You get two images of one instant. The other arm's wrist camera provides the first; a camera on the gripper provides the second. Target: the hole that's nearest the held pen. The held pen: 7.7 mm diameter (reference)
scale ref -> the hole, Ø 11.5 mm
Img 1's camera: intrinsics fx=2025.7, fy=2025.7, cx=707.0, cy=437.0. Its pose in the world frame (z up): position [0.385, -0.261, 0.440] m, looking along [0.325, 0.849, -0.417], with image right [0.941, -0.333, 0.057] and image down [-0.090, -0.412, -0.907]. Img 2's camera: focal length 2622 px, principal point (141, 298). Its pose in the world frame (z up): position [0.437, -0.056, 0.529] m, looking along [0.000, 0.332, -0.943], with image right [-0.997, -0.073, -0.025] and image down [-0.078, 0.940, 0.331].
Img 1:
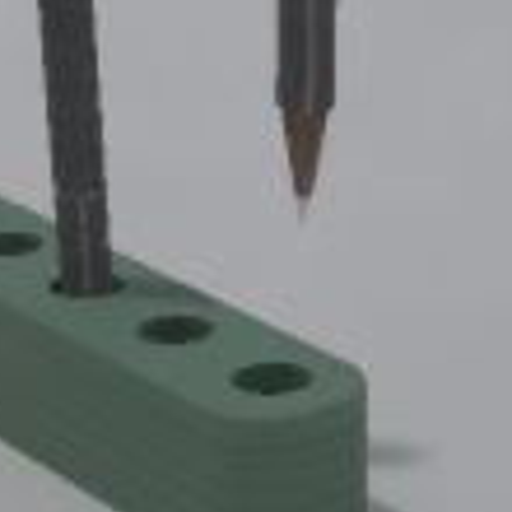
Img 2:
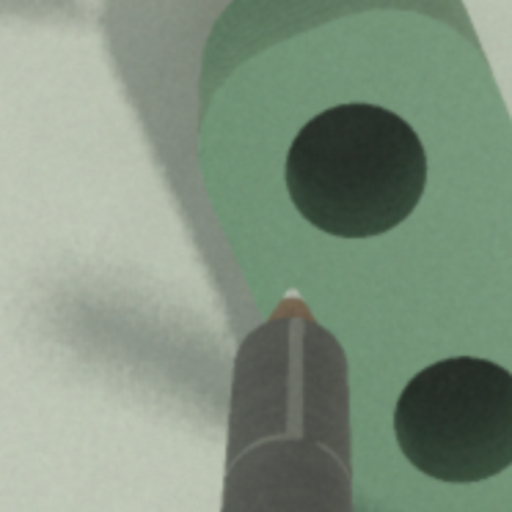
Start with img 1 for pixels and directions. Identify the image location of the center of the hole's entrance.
(272, 378)

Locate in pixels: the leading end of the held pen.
(302, 223)

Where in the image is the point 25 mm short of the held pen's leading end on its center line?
(305, 45)

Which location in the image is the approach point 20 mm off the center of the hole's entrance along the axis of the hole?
(267, 243)

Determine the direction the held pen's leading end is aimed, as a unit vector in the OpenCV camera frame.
[-0.10, 0.90, 0.42]

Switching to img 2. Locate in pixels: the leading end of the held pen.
(292, 293)

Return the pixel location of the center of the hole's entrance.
(356, 171)

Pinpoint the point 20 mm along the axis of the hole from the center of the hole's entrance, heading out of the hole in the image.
(370, 248)

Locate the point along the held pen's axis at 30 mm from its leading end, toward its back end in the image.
(288, 443)

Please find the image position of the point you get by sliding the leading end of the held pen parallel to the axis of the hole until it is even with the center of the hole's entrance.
(285, 207)

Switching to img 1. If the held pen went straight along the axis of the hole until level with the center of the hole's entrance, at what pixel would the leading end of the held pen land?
(306, 365)

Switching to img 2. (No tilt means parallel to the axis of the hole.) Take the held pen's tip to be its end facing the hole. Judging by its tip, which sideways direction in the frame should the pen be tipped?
Left

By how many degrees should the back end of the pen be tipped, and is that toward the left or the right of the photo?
2.0°, toward the right.

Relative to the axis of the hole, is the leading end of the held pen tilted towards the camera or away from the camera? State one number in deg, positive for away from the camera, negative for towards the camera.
1.3

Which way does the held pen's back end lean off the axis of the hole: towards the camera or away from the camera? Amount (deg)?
Towards, 1.3°

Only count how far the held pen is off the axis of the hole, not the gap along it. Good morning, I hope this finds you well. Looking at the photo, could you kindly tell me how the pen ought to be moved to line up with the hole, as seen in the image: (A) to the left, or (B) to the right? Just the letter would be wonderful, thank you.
B

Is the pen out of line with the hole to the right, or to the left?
left

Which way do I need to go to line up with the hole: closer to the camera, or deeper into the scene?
Closer to the camera.

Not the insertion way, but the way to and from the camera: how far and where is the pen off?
2.2 mm too far from the camera
